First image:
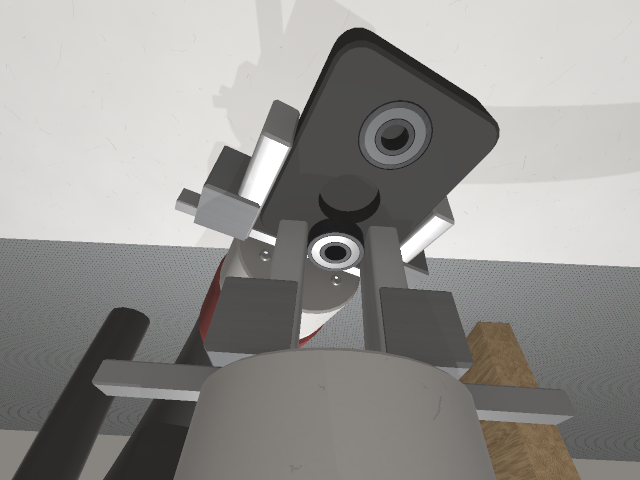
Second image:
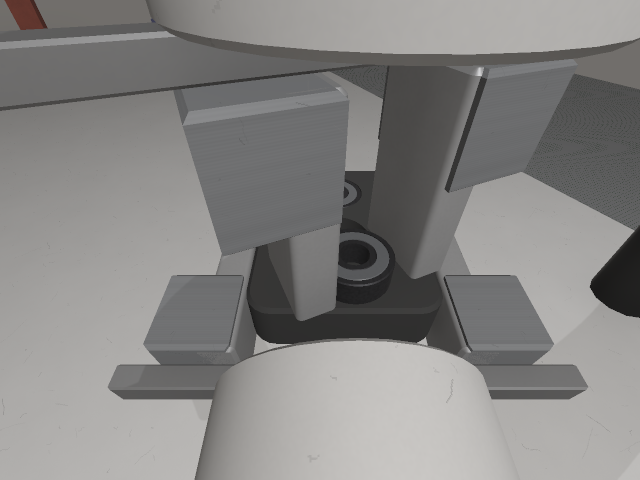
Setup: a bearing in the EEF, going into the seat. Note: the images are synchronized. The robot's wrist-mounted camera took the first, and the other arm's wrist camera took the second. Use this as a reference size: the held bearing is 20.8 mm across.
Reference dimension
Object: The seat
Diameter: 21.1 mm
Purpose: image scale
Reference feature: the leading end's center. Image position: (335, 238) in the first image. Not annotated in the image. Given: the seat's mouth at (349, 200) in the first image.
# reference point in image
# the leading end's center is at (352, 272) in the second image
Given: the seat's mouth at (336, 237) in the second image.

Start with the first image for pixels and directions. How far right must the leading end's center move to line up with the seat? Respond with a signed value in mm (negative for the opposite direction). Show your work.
Leading end at (335, 238), seat at (349, 200)
Gap along the axis ≈ 1.9 mm
Pushed straight in, it lands at (335, 235)
Its miss has a component of 13.9 px left
Scale that way ≈ 2.78 px/mm
Offset = 13.9 / 2.78 = 5.0 mm
=> 5.0
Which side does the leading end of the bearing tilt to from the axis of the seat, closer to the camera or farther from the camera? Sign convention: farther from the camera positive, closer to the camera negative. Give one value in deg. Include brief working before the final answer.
If it were straight, the bearing would be seen about 44° from end-on
It's seen about 44° from end-on
Its tail end leans 44 - 44 = 0°
=> 0
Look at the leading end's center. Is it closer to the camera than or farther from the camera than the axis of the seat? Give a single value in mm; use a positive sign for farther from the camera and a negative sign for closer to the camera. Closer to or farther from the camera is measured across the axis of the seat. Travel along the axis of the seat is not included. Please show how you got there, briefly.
The first image: leading end at (335, 238), seat at (349, 200)
The second image: leading end at (352, 272), seat at (336, 237)
Let g be the gap along the axis, d the offset away from the first image's camera, and s the offset to the right in the first image
s ≈ -5.0 mm
In the first image it looks 13.8 mm out along the axis: 0.61 g + 0.79 d + 0.03 s = 13.8
In the second image it looks -9.4 mm out along the axis: 0.74 g - 0.56 d + 0.38 s = -9.4
Solving: g = 2.0 mm, d = 16.1 mm
=> 16.1
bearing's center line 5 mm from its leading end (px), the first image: (335, 248)
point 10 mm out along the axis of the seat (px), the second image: (337, 212)
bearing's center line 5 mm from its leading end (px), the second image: (354, 260)
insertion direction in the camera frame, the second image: [0.00, 0.74, 0.68]
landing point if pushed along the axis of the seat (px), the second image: (352, 277)
